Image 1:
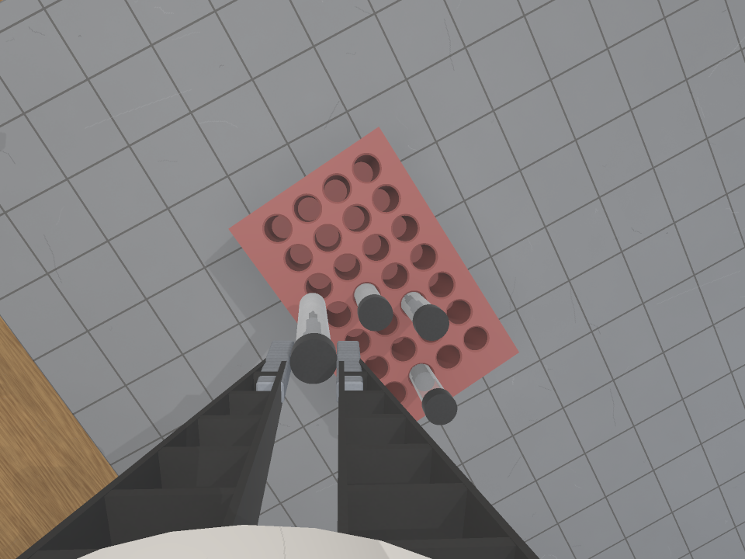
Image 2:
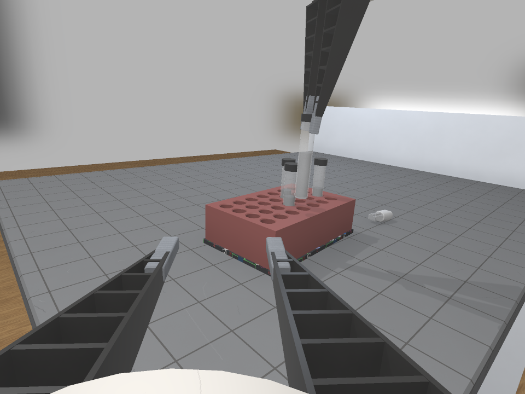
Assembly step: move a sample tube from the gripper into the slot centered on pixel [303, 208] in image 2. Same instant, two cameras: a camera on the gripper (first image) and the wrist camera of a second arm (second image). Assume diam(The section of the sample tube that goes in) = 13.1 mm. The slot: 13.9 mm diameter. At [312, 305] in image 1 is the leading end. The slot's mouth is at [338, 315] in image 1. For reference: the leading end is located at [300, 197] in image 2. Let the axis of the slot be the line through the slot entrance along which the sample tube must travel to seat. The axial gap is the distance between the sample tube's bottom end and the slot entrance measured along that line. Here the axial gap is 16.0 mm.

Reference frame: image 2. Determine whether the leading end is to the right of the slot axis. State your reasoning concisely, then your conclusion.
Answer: Leading end at [300, 197], slot at [303, 208]
Gap along the axis ≈ 16.0 mm
Pushed straight in, it lands at [299, 212]
Its miss has a component of 3.4 px to the left
Scale that way ≈ 0.99 px/mm
Offset = 3.4 / 0.99 = 3.4 mm
Answer: No

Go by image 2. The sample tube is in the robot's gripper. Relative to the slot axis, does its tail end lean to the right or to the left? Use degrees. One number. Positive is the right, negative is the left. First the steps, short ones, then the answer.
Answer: Leading end at [300, 197]
50 mm back along its center line: [306, 146]
If it were straight, that would be at [305, 146]
The difference has a component of 1.0 px to the right
At about 1.07 px/mm, that's 1.0 / 1.07 = 0.9 mm
Its tail end leans asin(0.9 / 50) = 1° that way, so its leading end points to the left
Answer: +1

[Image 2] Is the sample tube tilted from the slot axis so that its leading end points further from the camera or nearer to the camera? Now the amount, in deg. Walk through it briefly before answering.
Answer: If it were straight, the sample tube would be seen about 74° from end-on
It's seen about 77° from end-on
Its tail end leans 77 - 74 = 3° further from the camera, so its leading end points nearer to the camera
Answer: 3° nearer

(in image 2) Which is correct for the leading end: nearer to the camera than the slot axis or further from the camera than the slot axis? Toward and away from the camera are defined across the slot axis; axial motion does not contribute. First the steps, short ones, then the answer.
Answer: Image 2: leading end at [300, 197], slot at [303, 208]
Image 1: leading end at [312, 305], slot at [338, 315]
Let g be the gap along the axis, d the offset away from image 2's camera, and s the offset to the right in image 2
s ≈ -3.4 mm
In image 2 it looks 10.3 mm out along the axis: 0.95 g + 0.31 d = 10.3
In image 1 it looks -12.3 mm across the axis (right is positive): 0.87 d - 0.49 s = -12.3
Solving: g = 16.1 mm, d = -16.1 mm
Answer: Nearer
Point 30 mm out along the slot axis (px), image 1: [340, 329]
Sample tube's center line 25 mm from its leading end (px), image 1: [312, 318]
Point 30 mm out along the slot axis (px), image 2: [305, 180]
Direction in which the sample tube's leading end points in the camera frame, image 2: [-0.07, 0.97, 0.24]
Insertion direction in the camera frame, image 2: [-0.05, 0.96, 0.28]
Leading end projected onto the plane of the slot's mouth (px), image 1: [313, 299]

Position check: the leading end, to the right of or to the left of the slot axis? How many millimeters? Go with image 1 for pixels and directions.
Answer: 13.4 mm left

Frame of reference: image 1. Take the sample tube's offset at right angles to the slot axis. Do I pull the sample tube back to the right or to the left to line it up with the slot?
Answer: right

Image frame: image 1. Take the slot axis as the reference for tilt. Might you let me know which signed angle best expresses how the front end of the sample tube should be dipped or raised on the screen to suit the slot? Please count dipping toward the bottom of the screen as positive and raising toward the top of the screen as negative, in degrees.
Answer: +2°
